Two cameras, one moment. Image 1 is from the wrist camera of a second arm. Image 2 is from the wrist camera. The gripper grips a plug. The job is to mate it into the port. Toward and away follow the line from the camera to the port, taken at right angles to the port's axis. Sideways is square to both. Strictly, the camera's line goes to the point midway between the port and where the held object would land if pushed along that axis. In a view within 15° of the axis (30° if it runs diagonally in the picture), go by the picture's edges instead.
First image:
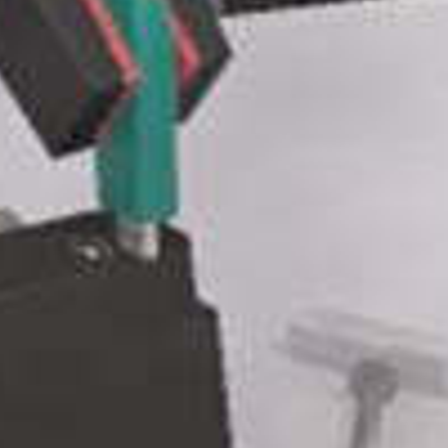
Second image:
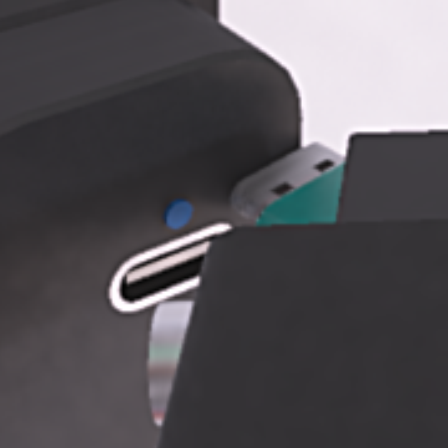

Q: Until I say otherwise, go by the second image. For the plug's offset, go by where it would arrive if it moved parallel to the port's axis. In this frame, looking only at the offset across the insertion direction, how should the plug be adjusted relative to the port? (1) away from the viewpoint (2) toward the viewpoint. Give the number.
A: 2
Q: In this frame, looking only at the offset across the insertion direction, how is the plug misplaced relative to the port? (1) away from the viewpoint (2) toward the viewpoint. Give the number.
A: 1
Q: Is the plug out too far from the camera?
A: Yes
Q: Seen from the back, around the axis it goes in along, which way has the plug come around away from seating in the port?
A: Counterclockwise
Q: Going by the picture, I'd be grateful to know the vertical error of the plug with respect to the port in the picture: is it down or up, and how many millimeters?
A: Up, 9.0 mm
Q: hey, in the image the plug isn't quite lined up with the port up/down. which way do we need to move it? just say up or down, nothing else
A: down
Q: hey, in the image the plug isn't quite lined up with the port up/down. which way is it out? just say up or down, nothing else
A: up
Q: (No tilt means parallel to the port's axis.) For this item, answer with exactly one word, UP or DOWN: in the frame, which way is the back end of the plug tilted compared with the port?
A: UP
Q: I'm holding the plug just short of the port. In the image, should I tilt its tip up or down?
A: Up
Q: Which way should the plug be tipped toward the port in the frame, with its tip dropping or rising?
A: rising
